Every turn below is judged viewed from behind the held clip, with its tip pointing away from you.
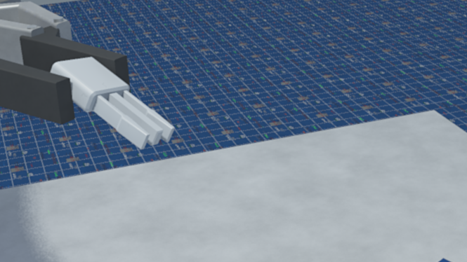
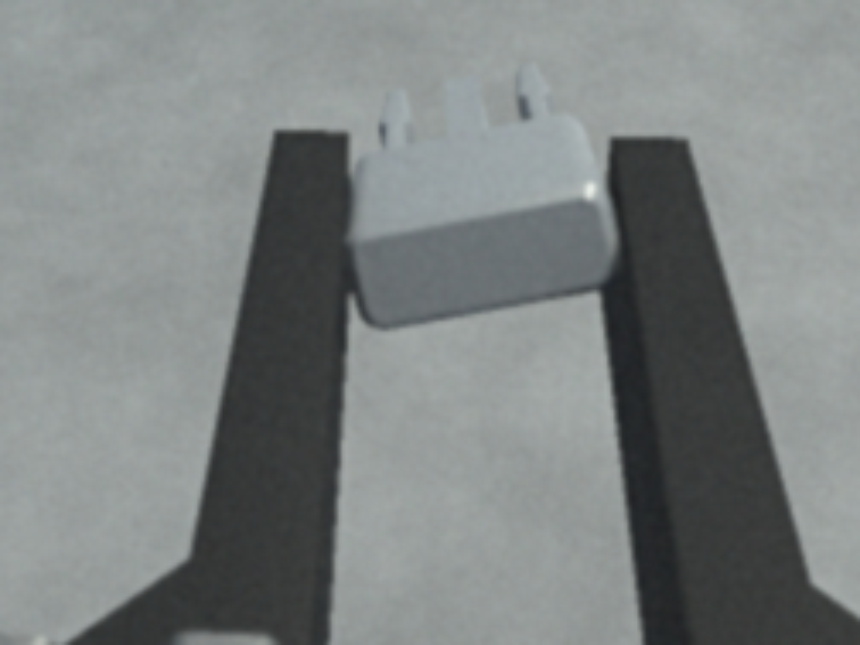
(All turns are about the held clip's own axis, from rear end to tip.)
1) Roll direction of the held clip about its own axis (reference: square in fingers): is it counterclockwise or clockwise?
counterclockwise
